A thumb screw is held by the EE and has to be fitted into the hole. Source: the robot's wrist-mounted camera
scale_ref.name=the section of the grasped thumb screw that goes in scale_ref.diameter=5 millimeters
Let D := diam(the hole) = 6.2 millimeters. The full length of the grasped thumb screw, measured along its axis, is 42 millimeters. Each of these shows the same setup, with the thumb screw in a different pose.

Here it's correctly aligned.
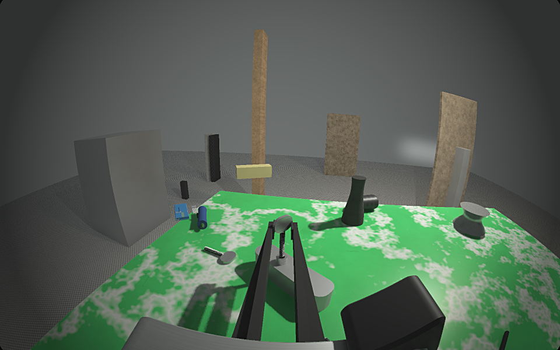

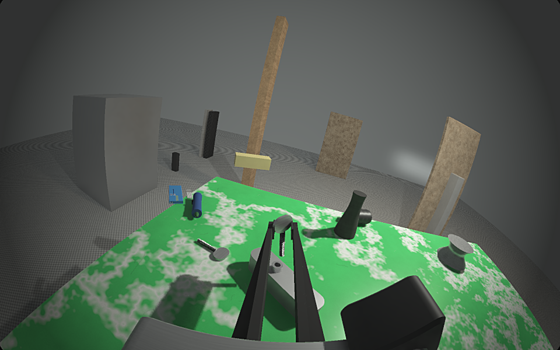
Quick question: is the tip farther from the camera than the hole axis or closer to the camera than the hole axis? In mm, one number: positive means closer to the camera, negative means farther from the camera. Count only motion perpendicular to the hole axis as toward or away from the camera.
-3.5
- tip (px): (281,255)

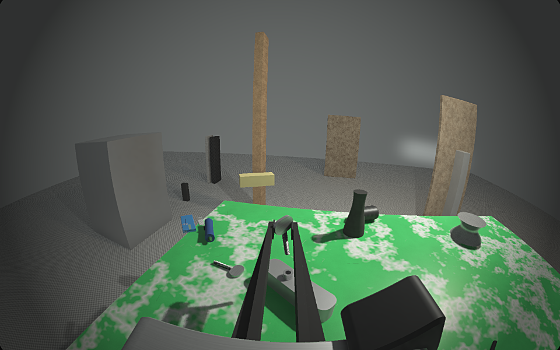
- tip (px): (287,253)

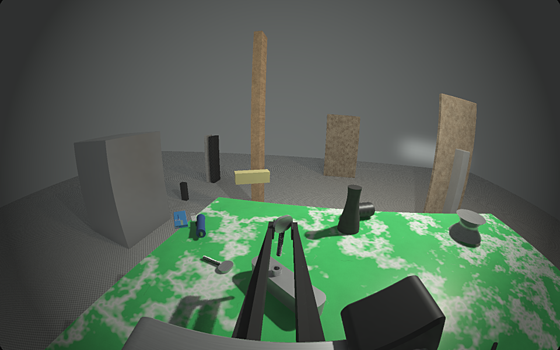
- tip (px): (278,255)

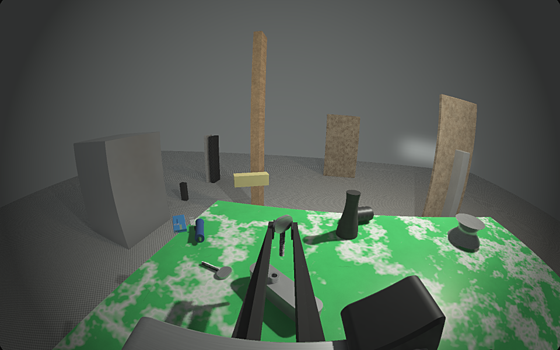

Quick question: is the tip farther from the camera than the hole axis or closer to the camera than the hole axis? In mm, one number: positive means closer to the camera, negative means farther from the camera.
-3.1
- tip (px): (281,255)

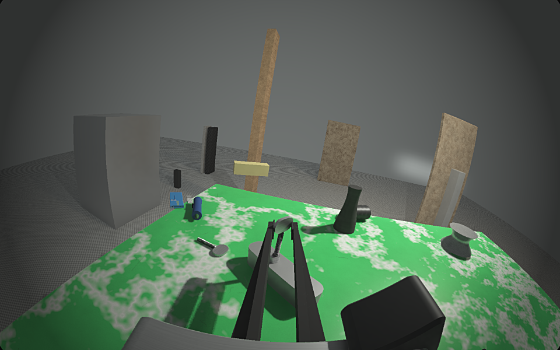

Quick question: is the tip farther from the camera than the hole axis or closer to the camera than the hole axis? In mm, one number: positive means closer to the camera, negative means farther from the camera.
1.1
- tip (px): (276,253)

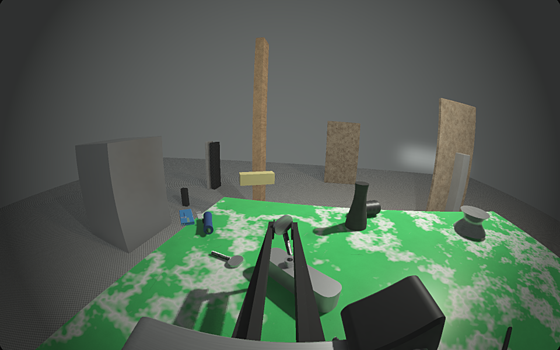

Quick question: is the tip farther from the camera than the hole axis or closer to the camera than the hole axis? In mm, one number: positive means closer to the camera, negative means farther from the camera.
-0.1
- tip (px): (289,253)

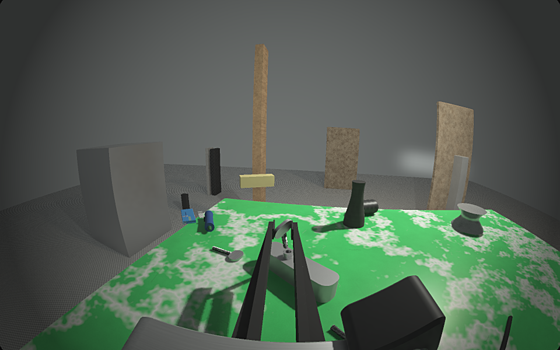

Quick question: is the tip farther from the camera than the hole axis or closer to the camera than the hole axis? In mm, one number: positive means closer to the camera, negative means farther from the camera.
-2.7
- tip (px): (285,246)
